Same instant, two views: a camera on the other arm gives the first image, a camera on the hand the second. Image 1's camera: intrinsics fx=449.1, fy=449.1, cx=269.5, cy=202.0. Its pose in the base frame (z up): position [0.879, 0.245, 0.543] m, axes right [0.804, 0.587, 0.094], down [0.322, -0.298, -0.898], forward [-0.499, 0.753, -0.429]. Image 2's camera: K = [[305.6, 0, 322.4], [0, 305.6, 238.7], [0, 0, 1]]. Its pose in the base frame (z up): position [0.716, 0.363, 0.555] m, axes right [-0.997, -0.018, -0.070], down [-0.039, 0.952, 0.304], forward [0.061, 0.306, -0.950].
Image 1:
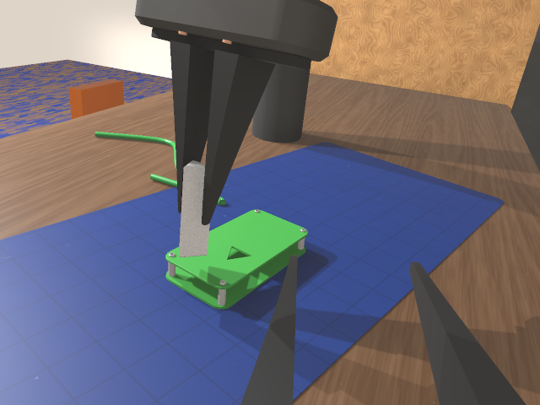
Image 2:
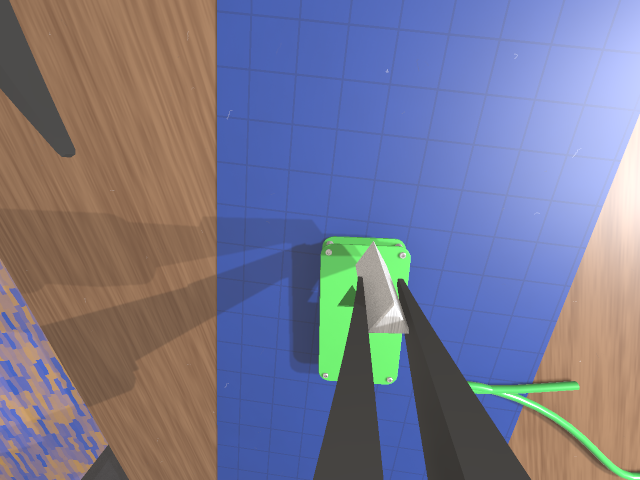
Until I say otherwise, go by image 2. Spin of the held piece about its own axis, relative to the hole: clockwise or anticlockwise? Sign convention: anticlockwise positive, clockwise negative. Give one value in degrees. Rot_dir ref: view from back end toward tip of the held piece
0

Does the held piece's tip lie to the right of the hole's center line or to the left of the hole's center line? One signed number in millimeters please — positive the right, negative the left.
+16.0

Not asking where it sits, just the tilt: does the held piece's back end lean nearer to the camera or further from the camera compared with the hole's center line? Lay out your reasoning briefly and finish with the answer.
If it were straight, the held piece would be seen about 21° from end-on
It's seen about 29° from end-on
Its back end leans 29 - 21 = 8° further from the camera, so its tip points nearer to the camera
Final answer: Further

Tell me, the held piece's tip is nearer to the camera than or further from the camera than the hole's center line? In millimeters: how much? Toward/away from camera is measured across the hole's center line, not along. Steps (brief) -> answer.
Image 2: tip at [371, 256], hole at [351, 299]
Image 1: tip at [190, 253], hole at [237, 253]
Let g be the gap along the axis, d the offset away from image 2's camera, and s the offset to the right in image 2
s ≈ 16.0 mm
In image 2 it looks -25.5 mm out along the axis: 0.48 g + 0.87 d - 0.07 s = -25.5
In image 1 it looks -1.8 mm out along the axis: 0.85 g + 0.47 d + 0.26 s = -1.8
Solving: g = 12.2 mm, d = -34.8 mm
Final answer: Nearer, 34.8 mm

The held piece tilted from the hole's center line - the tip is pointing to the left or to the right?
Left

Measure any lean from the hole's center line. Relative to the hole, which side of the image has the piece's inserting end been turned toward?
Left
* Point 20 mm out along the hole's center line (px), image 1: [238, 229]
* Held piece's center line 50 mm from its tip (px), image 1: [195, 181]
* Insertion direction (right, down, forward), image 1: [-0.09, 0.90, 0.43]
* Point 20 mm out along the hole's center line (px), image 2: [352, 315]
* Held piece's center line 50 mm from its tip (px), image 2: [386, 307]
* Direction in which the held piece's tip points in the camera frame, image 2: [0.01, -0.42, 0.91]
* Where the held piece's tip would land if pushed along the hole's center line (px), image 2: [370, 250]
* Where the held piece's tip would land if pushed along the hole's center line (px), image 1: [190, 268]
